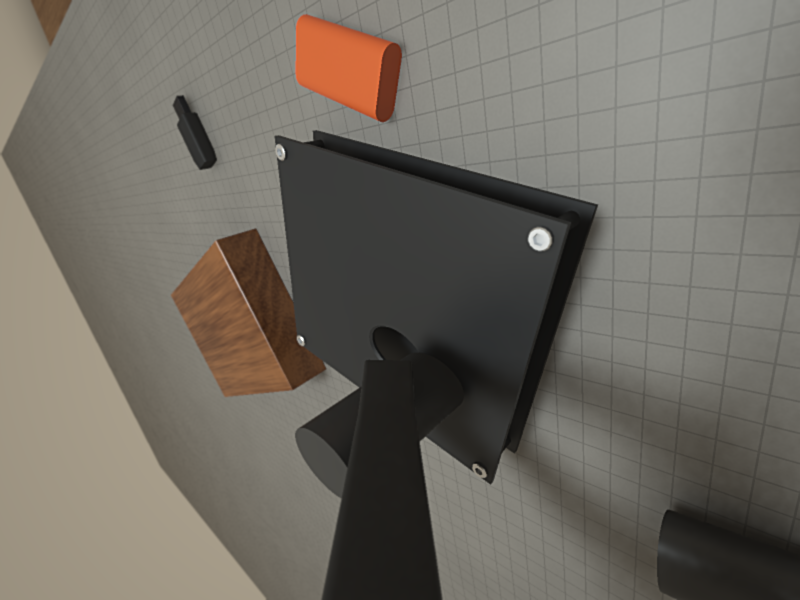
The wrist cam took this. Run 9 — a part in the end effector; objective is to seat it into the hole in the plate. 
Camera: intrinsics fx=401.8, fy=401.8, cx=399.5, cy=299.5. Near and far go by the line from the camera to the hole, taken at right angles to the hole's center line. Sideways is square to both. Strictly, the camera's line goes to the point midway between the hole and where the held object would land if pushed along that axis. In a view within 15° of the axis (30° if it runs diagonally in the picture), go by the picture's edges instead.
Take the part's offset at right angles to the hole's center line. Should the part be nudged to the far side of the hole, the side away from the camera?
Yes
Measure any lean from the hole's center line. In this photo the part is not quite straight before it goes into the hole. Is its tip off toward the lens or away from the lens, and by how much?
Away from the lens, 2°
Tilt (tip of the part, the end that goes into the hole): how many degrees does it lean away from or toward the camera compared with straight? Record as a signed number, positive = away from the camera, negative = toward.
2°
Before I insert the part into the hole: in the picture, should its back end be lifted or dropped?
Dropped
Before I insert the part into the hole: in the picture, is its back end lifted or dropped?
Lifted
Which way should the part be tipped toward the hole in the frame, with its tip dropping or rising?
rising
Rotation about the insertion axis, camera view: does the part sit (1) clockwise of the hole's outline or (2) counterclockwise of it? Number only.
2
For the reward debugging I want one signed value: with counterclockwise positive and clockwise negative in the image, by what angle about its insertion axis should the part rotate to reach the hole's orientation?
-3°
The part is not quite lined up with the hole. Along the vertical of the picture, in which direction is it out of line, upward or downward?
Downward
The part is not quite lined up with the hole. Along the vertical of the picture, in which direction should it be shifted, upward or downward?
Upward
